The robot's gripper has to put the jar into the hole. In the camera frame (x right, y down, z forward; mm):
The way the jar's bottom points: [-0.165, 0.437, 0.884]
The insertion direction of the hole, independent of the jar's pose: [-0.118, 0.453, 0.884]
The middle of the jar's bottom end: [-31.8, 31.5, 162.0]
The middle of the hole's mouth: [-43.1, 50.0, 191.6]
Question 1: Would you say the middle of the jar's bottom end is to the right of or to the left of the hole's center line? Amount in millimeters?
7 mm right
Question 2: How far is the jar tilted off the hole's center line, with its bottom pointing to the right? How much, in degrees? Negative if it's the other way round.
-3
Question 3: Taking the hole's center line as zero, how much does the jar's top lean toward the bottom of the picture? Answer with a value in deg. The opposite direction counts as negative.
1
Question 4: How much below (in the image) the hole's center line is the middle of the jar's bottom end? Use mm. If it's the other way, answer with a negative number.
-3
